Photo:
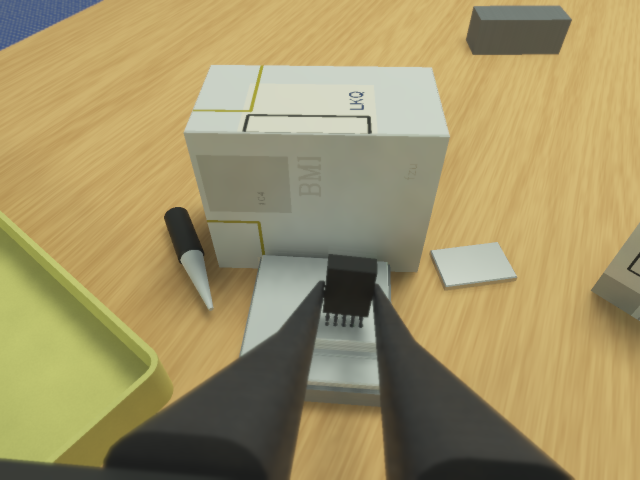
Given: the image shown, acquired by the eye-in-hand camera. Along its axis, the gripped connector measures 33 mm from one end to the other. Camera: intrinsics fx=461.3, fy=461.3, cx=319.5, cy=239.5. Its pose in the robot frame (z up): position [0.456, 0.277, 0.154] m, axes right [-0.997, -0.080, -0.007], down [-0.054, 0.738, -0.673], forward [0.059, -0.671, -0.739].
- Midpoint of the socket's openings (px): [344, 321]
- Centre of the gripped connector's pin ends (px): [344, 318]
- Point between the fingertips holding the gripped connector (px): [348, 289]
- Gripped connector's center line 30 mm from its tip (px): [351, 268]
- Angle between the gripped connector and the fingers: 61.3°
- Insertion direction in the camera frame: [0.01, 0.67, 0.74]
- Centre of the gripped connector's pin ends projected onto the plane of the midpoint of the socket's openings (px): [343, 321]
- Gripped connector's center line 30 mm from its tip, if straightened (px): [346, 274]
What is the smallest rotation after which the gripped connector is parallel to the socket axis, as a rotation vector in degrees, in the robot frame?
[-7, 4, 0]
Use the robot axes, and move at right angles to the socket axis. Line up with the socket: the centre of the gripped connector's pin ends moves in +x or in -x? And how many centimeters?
-x, 0.01 cm
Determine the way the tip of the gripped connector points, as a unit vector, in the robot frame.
[0.06, 0.12, -0.99]
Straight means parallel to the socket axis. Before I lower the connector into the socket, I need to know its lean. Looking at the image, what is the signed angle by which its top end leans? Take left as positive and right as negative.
-3.5°
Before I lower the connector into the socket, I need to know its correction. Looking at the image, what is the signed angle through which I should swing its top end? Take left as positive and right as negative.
3.5°
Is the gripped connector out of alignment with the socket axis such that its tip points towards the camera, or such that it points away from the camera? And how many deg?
Towards, 6.6°
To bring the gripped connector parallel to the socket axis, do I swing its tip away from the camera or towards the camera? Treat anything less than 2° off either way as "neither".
Away
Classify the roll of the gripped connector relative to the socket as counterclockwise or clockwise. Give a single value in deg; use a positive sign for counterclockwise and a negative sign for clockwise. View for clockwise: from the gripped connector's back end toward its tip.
-0.6
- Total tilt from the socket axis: 7.5°
